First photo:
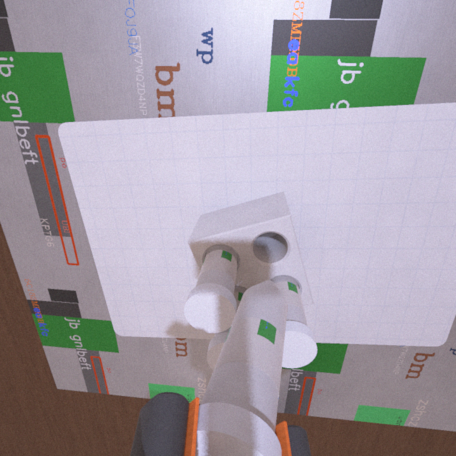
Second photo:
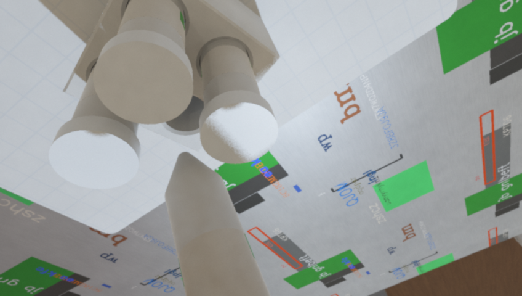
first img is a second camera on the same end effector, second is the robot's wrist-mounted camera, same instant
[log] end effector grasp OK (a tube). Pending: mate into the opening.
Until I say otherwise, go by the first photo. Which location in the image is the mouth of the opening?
[270, 249]
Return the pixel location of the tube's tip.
[269, 284]
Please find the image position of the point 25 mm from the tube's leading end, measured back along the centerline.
[264, 304]
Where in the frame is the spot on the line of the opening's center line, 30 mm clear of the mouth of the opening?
[272, 268]
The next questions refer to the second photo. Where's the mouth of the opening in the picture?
[185, 115]
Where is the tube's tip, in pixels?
[184, 156]
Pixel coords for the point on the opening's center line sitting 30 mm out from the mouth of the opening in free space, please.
[185, 145]
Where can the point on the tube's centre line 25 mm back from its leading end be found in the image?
[194, 190]
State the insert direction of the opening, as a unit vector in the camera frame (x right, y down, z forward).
[-0.18, -0.66, 0.73]
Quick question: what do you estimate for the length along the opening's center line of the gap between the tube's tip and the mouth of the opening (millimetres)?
44.6 mm
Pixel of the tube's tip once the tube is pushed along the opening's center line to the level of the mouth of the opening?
[184, 109]
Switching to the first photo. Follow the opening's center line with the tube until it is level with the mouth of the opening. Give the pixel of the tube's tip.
[266, 253]
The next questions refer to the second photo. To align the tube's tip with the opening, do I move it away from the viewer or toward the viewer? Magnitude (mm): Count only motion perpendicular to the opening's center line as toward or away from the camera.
away, 4.8 mm
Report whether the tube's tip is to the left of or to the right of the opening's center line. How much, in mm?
left, 0.8 mm
